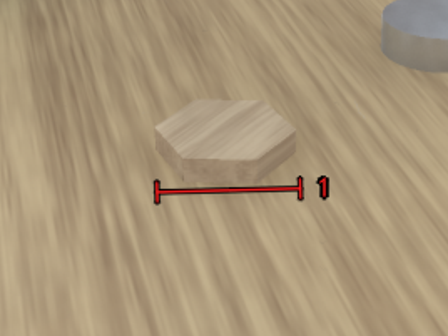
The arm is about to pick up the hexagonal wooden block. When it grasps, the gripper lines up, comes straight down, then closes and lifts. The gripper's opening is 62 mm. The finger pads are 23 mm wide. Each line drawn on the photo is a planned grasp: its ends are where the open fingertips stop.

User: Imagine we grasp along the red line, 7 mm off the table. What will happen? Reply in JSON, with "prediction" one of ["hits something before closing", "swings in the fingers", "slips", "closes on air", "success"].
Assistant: {"prediction": "closes on air"}
